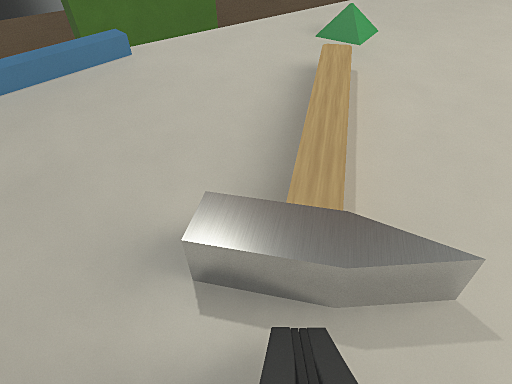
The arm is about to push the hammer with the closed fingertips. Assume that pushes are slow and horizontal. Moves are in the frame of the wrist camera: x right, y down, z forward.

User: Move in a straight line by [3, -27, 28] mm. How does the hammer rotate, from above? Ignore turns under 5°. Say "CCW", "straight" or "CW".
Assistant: straight

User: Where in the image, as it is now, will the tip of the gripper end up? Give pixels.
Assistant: [295, 245]

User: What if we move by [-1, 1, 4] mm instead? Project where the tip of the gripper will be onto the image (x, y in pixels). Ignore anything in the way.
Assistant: [293, 339]
